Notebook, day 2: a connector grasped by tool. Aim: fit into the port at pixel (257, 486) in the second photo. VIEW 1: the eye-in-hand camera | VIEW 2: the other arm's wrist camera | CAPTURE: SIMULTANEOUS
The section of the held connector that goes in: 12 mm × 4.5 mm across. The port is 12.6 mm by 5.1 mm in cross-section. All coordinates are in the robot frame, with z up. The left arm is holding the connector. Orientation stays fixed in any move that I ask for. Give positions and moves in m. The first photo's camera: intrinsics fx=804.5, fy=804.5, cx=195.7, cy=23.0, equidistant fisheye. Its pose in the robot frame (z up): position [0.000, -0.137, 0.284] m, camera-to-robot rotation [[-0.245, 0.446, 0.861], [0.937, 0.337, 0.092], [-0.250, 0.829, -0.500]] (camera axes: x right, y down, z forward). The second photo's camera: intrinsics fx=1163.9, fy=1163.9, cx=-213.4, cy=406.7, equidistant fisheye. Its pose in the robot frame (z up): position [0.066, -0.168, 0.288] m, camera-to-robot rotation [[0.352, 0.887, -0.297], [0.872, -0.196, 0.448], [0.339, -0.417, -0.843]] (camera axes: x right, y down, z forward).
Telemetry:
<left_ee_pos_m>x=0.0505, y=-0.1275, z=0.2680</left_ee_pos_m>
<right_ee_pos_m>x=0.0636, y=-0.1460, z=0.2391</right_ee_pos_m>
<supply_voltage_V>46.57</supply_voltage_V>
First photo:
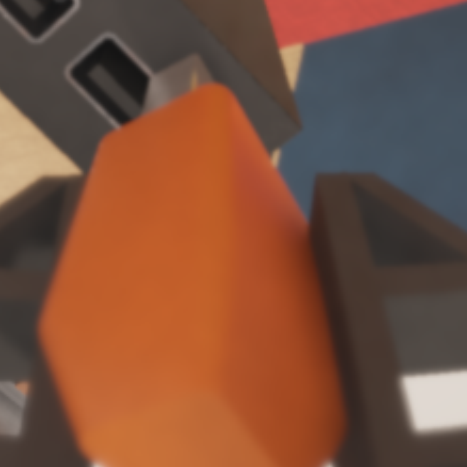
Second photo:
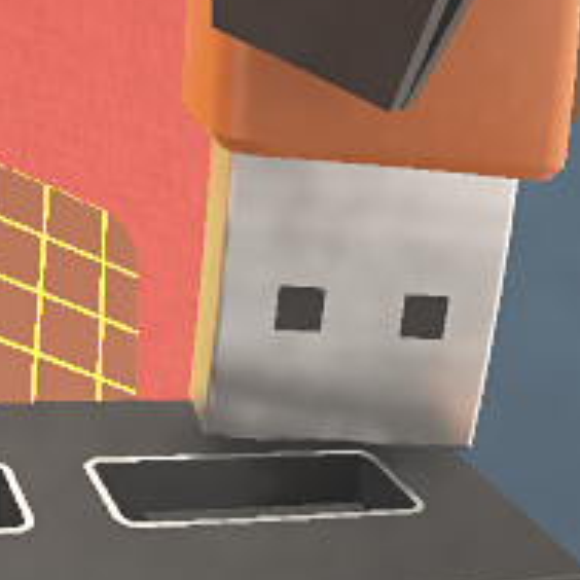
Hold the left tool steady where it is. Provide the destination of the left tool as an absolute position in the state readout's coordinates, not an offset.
x=0.0505, y=-0.1275, z=0.2680

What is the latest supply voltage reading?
46.57 V

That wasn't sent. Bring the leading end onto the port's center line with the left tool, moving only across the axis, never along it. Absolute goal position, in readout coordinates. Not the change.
x=0.0512, y=-0.1334, z=0.2687
